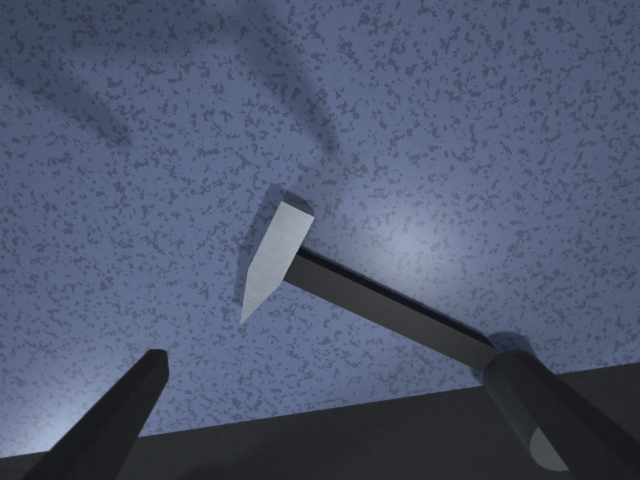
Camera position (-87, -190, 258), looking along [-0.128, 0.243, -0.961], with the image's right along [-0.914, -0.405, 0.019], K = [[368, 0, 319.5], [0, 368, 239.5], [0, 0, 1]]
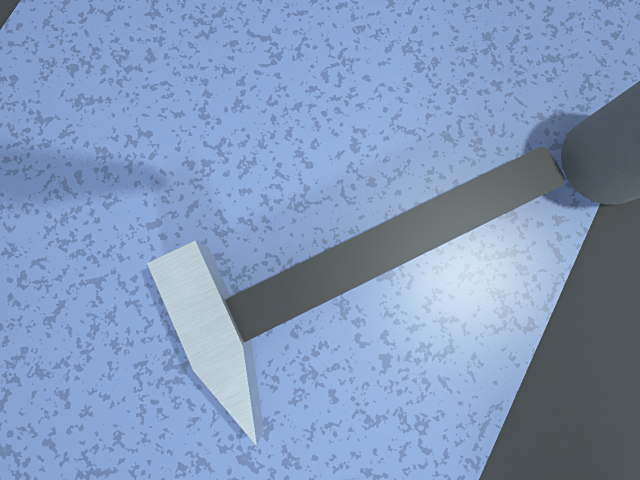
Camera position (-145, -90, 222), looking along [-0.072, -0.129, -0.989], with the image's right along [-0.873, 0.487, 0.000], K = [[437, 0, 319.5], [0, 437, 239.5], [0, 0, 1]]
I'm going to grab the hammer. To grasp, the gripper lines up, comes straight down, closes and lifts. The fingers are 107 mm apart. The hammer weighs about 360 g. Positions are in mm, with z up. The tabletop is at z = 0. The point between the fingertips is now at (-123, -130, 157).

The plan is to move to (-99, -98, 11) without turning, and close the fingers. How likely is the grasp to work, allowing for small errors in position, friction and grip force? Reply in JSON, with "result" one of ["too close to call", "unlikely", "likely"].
{"result": "likely"}
